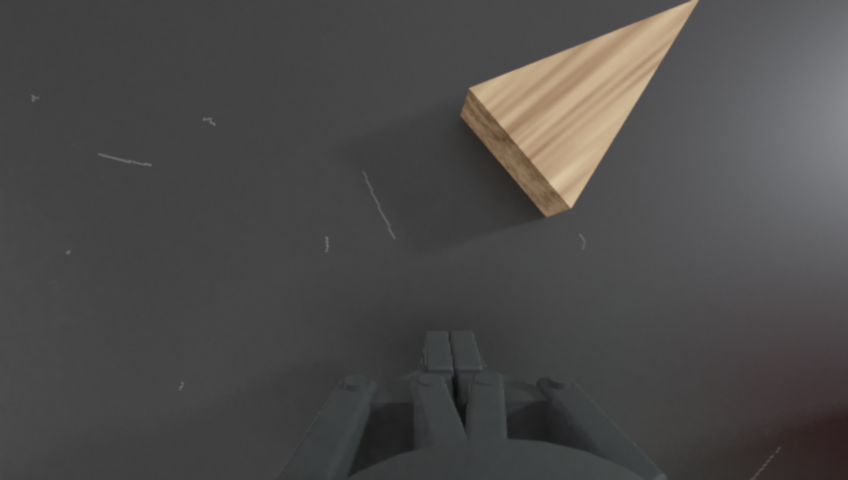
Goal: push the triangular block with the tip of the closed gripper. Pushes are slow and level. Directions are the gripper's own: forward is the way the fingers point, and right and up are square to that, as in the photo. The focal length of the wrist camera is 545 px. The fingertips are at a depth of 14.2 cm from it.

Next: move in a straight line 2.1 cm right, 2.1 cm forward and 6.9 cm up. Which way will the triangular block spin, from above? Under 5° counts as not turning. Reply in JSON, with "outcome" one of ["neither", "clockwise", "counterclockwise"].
{"outcome": "clockwise"}

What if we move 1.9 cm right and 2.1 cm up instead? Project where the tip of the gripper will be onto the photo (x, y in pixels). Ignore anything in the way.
[524, 288]
